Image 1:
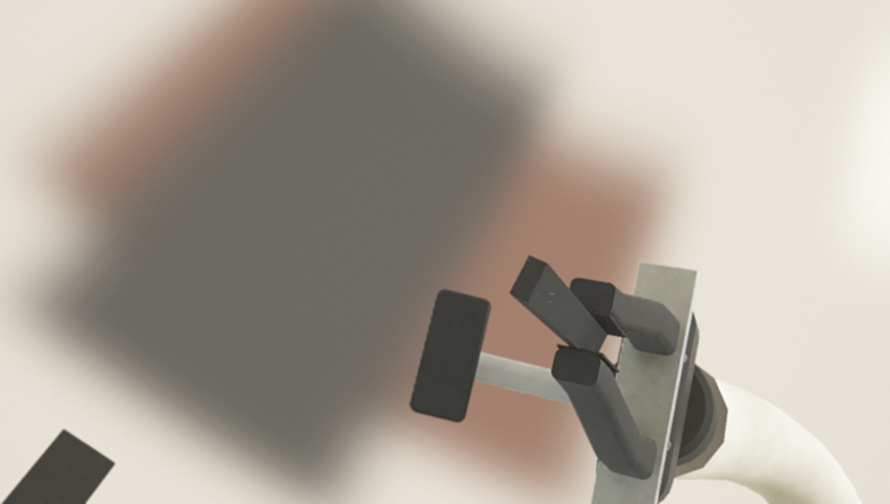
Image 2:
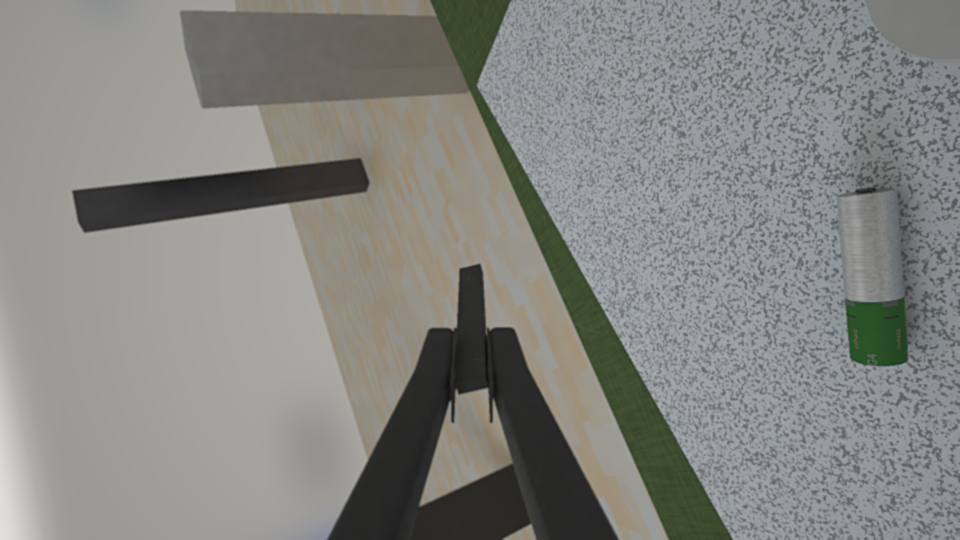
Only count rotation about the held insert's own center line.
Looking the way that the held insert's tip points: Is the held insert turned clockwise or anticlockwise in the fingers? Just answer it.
anticlockwise
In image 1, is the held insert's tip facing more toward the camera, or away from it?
toward
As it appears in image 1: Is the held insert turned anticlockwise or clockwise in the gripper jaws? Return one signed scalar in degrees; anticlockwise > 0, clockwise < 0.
-14.8
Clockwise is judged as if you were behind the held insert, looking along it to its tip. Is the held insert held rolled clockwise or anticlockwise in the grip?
anticlockwise
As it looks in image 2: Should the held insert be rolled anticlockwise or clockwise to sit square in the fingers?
clockwise
